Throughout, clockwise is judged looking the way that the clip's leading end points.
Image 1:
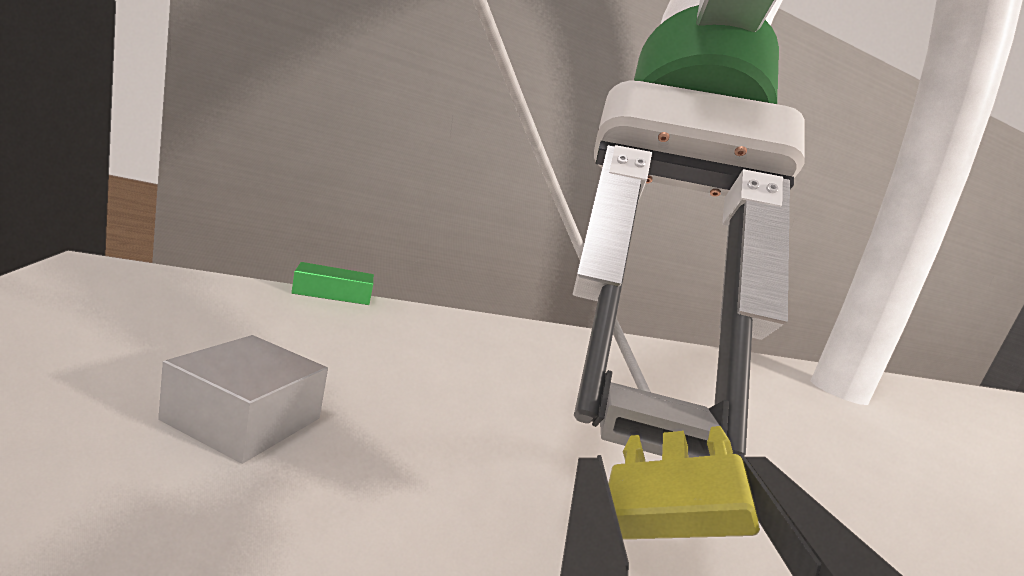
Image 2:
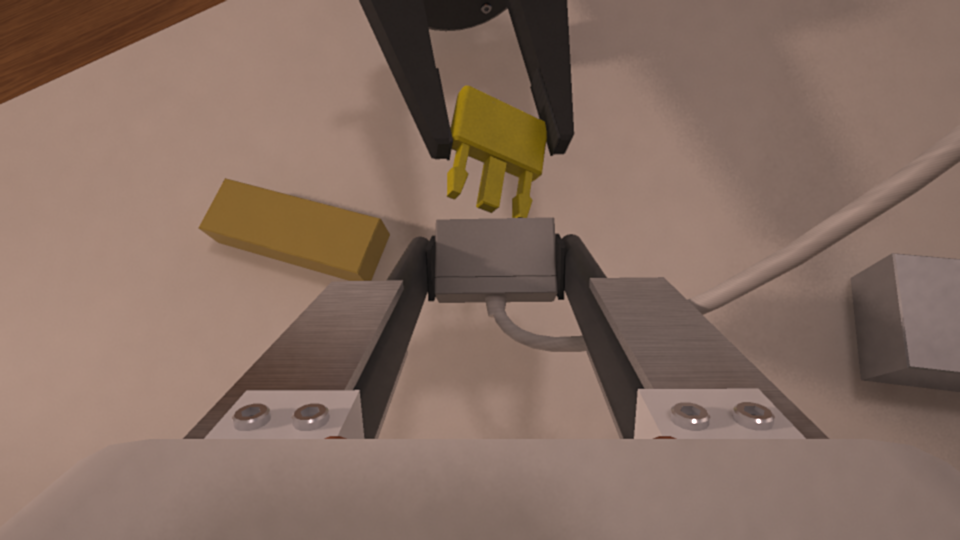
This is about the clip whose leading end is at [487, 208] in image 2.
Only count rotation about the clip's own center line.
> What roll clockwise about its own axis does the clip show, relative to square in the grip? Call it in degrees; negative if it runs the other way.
-16
